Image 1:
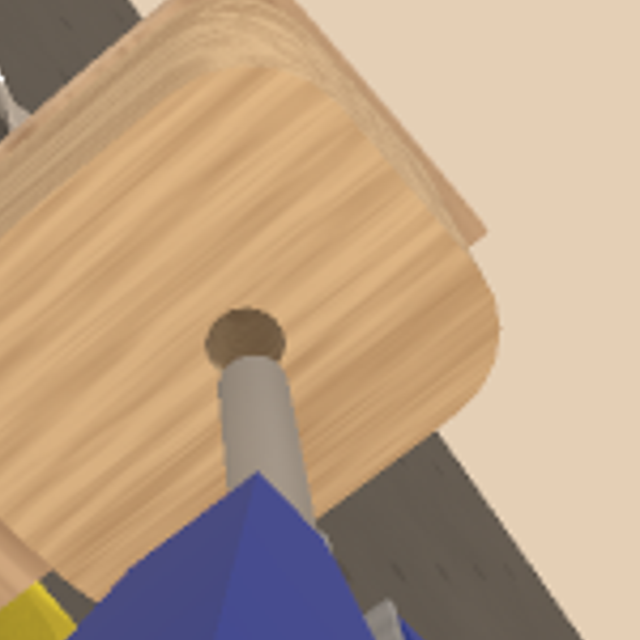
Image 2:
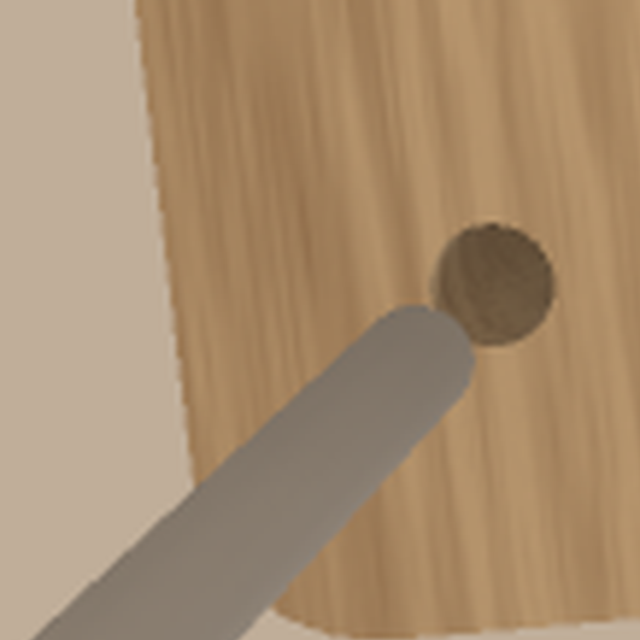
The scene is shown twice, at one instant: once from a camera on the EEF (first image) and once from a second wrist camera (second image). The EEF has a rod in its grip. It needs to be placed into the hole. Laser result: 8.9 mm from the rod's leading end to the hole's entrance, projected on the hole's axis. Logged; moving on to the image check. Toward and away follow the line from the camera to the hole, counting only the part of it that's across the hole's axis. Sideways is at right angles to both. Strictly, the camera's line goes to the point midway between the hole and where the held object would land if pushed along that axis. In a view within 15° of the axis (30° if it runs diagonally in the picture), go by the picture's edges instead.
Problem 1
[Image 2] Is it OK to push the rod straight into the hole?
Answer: Yes. It's lined up and straight, so guide it straight in.
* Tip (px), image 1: (253, 387)
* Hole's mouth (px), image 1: (245, 344)
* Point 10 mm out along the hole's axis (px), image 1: (251, 393)
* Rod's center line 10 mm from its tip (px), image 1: (261, 442)
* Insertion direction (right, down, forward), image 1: [-0.04, -0.38, 0.92]
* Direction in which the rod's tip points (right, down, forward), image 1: [-0.04, -0.38, 0.92]
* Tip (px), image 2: (417, 360)
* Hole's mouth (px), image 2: (492, 285)
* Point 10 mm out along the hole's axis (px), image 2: (409, 367)
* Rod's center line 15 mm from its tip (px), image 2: (261, 517)
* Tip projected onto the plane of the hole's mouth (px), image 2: (490, 288)
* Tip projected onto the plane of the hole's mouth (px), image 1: (247, 344)
